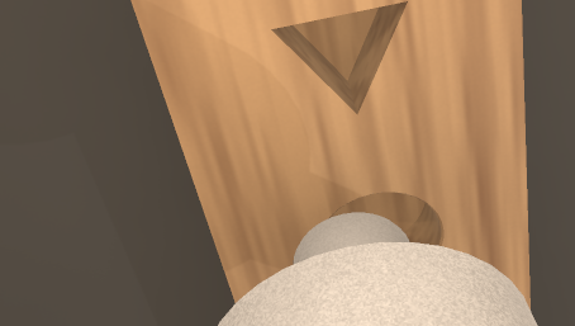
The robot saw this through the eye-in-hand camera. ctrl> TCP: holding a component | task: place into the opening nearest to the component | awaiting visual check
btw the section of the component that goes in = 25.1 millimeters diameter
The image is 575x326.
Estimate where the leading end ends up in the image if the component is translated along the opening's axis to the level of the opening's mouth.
(349, 244)
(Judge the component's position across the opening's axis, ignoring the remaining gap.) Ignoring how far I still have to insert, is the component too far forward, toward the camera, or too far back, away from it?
It's too far forward.
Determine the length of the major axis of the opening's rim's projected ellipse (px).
125 px
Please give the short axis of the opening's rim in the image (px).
92 px
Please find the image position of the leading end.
(352, 255)
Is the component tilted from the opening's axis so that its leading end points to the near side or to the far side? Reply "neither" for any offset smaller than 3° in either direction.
neither
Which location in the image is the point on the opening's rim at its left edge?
(319, 257)
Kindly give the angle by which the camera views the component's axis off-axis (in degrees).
47.6°
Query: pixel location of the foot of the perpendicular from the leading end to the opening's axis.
(383, 254)
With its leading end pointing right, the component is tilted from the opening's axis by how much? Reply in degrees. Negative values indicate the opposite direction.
0.9
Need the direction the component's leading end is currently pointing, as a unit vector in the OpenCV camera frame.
[-0.10, -0.43, 0.90]
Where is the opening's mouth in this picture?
(380, 243)
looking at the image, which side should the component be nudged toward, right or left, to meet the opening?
right
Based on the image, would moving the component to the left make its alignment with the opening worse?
Yes
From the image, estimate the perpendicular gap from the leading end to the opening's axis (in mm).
6.8 mm
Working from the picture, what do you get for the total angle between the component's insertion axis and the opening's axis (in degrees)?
1.0°
